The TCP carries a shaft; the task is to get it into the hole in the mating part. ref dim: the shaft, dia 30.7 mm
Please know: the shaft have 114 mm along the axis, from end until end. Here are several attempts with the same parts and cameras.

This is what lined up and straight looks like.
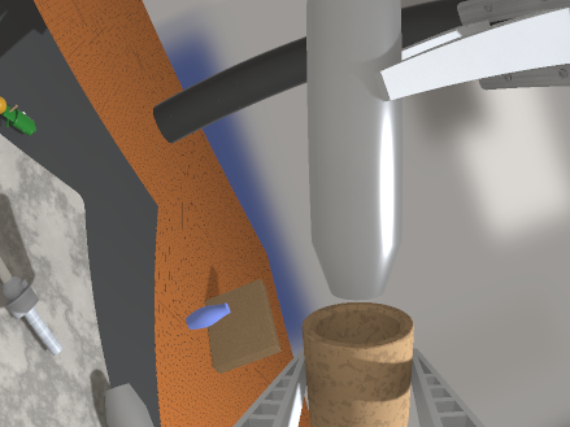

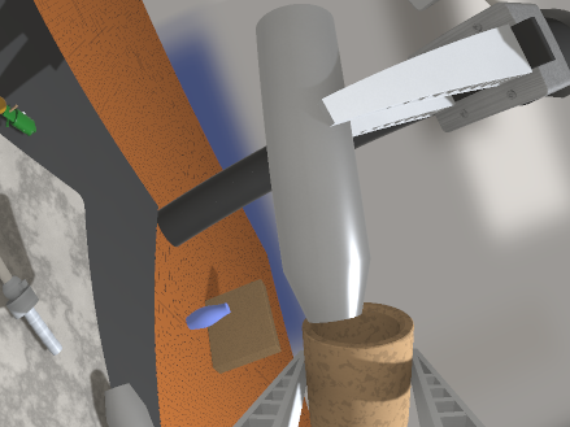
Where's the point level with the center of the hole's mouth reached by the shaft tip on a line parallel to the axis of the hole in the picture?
(335, 327)

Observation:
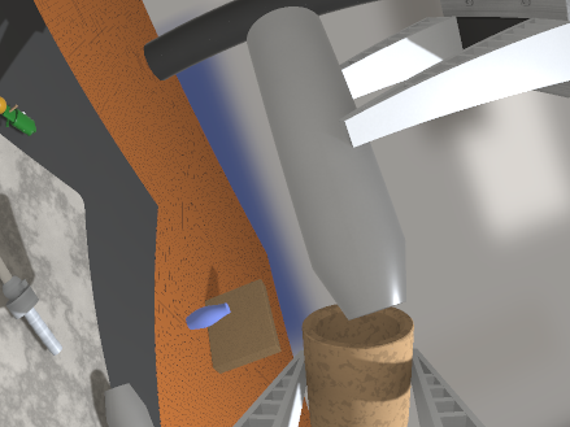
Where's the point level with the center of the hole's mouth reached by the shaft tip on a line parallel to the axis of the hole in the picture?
(377, 344)

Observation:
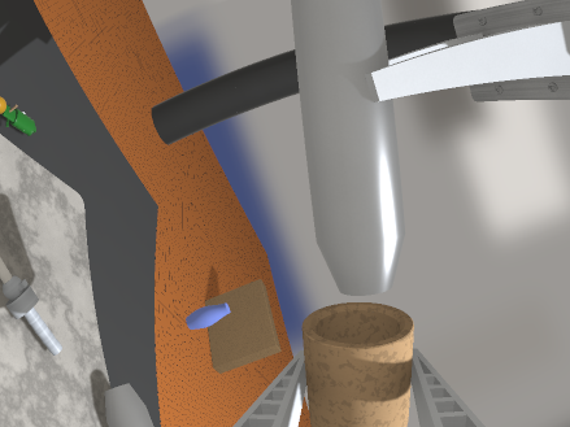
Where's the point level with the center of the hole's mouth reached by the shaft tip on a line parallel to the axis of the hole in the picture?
(366, 321)

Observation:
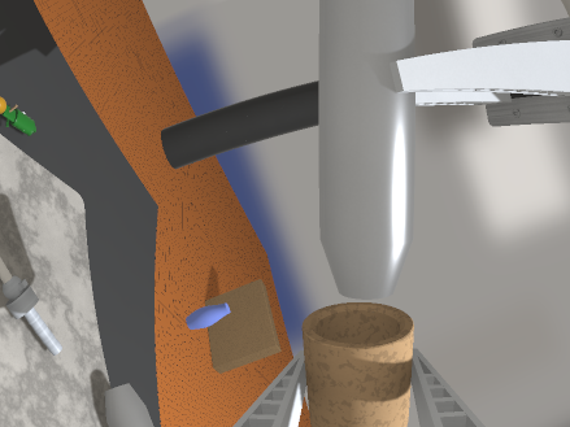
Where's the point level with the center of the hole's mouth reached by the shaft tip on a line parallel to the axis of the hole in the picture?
(366, 327)

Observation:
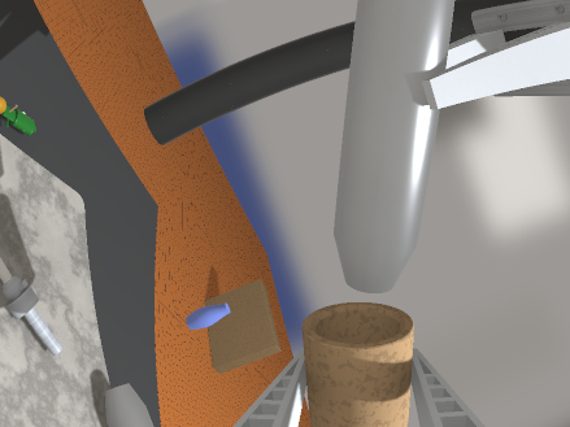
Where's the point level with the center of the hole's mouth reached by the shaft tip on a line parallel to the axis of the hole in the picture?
(369, 309)
